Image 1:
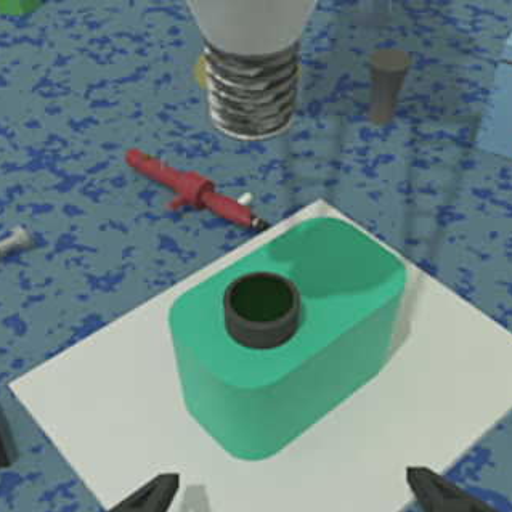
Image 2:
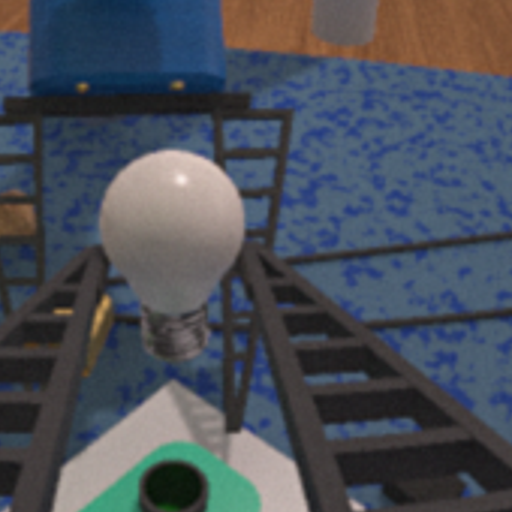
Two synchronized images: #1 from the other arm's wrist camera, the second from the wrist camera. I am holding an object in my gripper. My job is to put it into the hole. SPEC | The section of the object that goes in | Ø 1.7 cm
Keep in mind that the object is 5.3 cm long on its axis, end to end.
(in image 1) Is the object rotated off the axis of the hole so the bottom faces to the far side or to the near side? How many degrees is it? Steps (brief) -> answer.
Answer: If it were straight, the object would be seen about 58° from end-on
It's seen about 55° from end-on
Its tail end leans 58 - 55 = 3° to the near side, so its bottom points to the far side
Answer: Far side, 3 degrees

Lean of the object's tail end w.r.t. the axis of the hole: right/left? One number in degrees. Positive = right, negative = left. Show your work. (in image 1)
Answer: Bottom at (252, 115)
10 mm back along its center line: (252, 65)
If it were straight, that would be at (251, 63)
The difference has a component of 0.5 px right
At about 5.6 px/mm, that's 0.5 / 5.6 = 0.1 mm
Its tail end leans asin(0.1 / 10) = 1° that way, so its bottom points left
Answer: 1

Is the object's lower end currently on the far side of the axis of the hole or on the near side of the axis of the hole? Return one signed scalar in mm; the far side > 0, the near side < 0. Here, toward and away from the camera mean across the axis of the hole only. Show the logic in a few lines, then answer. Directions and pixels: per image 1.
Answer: Image 1: bottom at (252, 115), hole at (261, 298)
Image 2: bottom at (175, 341), hole at (173, 486)
Let g be the gap along the axis, d the offset away from image 1's camera, and s the offset to the right in image 1
s ≈ -1.5 mm
In image 1 it looks 34.6 mm out along the axis: 0.68 g + 0.73 d = 34.6
In image 2 it looks 37.0 mm out along the axis: 0.52 g - 0.85 d - 0.09 s = 37.0
Solving: g = 58.8 mm, d = -7.4 mm
Answer: -7.4
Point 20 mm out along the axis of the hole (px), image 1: (261, 242)
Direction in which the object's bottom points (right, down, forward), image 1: [-0.02, 0.52, 0.86]
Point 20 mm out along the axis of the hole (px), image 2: (173, 451)
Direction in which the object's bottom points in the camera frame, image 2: [0.04, 0.87, 0.50]
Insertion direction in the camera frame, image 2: [0.02, 0.84, 0.55]
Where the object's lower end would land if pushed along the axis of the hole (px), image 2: (175, 466)
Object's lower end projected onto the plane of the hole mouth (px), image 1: (256, 318)

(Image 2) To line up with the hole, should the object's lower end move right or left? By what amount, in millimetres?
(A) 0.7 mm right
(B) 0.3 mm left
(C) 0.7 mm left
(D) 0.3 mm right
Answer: C

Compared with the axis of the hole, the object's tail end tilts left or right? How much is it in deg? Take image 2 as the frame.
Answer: Left, 1 degree
